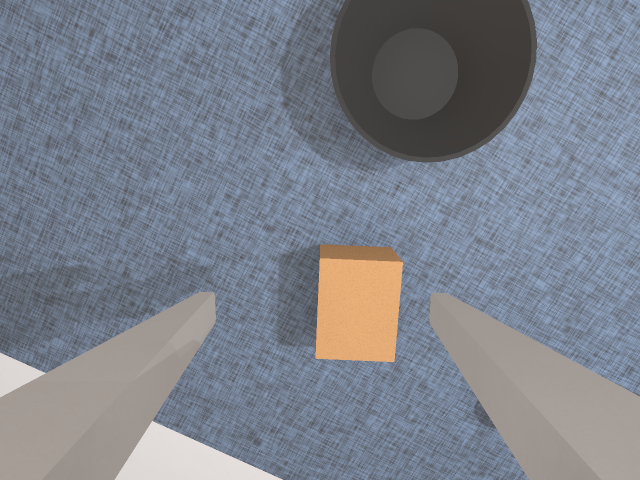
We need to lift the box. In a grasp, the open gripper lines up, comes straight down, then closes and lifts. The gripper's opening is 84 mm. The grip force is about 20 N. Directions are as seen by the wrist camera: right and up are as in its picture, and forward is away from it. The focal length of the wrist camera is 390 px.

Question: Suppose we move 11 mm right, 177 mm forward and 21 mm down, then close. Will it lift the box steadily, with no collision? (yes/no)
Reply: no

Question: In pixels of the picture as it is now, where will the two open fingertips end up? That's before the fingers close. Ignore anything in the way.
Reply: (285, 296) and (384, 296)

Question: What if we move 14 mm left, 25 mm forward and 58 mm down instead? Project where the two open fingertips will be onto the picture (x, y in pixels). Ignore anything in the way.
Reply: (198, 424) and (383, 425)

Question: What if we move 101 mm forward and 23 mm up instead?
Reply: (257, 244) and (386, 244)

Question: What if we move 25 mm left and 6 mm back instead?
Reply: (145, 308) and (368, 309)

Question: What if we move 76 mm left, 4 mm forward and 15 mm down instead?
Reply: (29, 340) and (238, 341)
